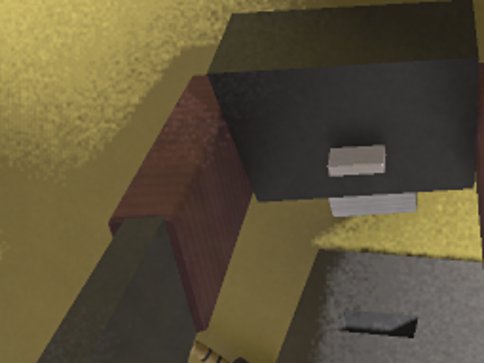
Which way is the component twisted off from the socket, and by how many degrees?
Counterclockwise, 10.1°
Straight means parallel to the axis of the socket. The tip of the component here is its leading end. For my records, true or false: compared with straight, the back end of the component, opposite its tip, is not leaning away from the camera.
True
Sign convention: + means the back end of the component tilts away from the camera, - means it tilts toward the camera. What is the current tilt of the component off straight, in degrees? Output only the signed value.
-1.7
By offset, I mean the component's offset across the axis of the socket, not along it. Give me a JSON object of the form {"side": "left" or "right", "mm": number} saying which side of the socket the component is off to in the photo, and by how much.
{"side": "right", "mm": 3.0}
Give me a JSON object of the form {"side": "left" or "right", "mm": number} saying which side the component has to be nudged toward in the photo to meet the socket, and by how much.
{"side": "left", "mm": 3.0}
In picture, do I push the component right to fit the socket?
No
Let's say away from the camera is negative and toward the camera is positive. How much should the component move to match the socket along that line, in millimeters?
+5.2 mm
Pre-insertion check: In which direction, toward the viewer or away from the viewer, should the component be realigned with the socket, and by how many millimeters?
Toward the viewer, 5.2 mm
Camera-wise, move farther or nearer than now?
Nearer
